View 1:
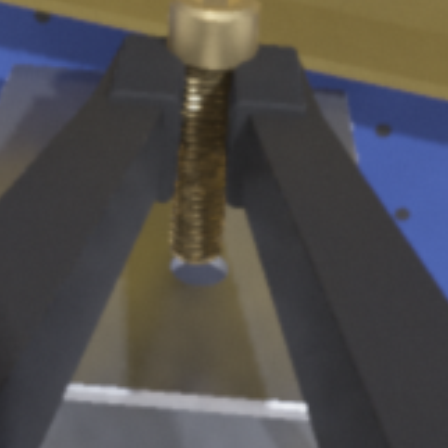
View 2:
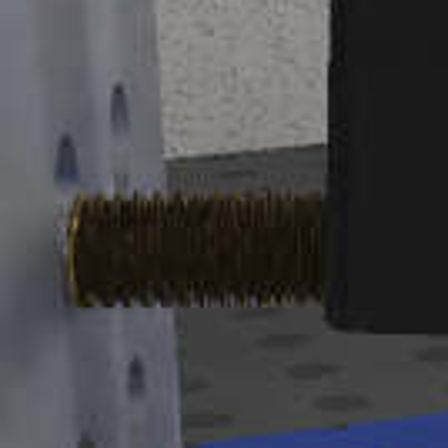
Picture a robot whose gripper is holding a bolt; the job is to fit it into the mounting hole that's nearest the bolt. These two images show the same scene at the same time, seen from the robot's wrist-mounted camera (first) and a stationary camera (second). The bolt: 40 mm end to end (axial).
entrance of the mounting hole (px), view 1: [199, 267]
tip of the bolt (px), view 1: [195, 250]
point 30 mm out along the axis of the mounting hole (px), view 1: [215, 80]
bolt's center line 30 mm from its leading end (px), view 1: [210, 63]
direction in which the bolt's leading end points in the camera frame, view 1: [-0.07, 0.95, 0.31]
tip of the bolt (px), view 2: [77, 251]
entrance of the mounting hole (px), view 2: [67, 196]
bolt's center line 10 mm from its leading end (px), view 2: [227, 248]
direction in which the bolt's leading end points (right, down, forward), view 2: [-1.00, 0.02, 0.03]
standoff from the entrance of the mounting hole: 0.2 mm
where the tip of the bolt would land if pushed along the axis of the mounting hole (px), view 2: [73, 251]
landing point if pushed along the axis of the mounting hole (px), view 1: [195, 251]

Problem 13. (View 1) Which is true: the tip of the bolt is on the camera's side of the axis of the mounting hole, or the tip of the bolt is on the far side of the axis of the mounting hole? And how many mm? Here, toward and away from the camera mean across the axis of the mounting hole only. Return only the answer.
far side, 3.8 mm

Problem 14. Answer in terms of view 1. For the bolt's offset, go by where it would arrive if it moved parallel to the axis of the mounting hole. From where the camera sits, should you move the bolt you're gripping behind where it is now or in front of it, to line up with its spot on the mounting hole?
In front

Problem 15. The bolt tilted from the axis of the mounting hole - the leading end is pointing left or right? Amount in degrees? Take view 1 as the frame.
0.0 degrees

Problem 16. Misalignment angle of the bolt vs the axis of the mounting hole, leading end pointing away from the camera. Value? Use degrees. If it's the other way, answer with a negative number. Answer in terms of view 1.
-1.4

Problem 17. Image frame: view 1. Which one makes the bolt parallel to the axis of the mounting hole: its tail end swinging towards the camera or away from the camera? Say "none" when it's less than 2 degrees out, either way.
none

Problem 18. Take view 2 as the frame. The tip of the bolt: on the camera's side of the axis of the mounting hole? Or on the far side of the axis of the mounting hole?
far side

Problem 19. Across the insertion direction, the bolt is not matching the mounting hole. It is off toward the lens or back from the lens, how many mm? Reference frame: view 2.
Back from the lens, 1.6 mm.
